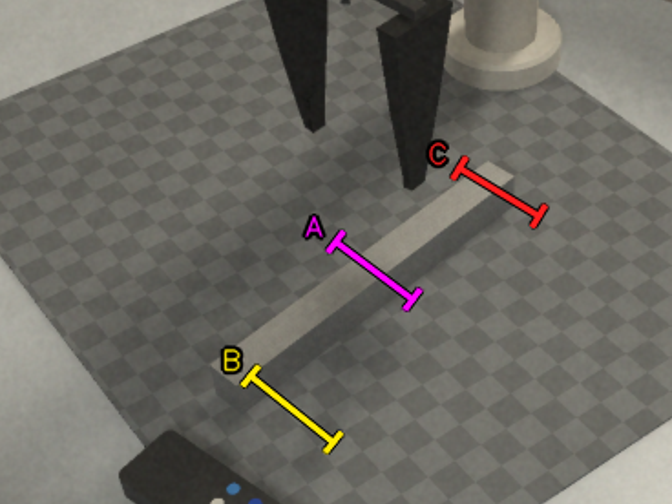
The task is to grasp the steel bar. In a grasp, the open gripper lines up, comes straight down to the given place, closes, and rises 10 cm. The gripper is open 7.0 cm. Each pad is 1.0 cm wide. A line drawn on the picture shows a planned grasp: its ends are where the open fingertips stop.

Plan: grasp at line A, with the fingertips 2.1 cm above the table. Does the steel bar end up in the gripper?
Yes
